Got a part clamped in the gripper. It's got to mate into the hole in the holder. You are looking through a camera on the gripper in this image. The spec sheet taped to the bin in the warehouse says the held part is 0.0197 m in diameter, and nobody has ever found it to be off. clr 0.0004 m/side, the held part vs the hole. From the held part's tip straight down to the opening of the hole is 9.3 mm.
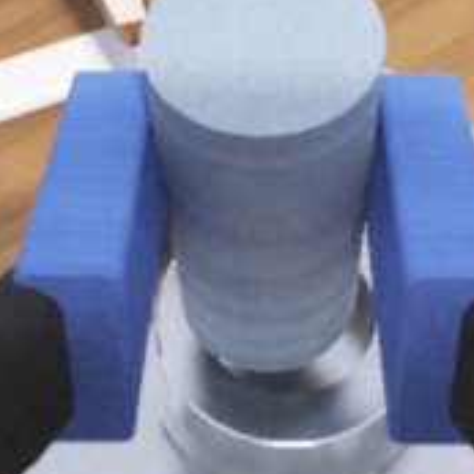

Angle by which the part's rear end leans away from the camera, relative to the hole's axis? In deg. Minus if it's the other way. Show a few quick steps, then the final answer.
If it were straight, the part would be seen about 28° from end-on
It's seen about 28° from end-on
Its rear end leans 28 - 28 = 0°
=> 0
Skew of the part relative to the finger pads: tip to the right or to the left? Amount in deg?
right, 1°
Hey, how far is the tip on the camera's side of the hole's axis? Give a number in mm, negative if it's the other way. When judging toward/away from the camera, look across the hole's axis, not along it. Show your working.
Tip at (268, 289), hole at (291, 313)
Gap along the axis ≈ 9.3 mm
Pushed straight in, it lands at (269, 326)
Its miss has a component of 13.0 px nearer to the camera
Scale that way ≈ 7.59 px/mm
Offset = 13.0 / 7.59 = 1.7 mm
=> 1.7
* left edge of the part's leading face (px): (181, 290)
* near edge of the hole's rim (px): (291, 394)
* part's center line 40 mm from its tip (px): (263, 64)
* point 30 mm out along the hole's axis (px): (292, 175)
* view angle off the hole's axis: 26°
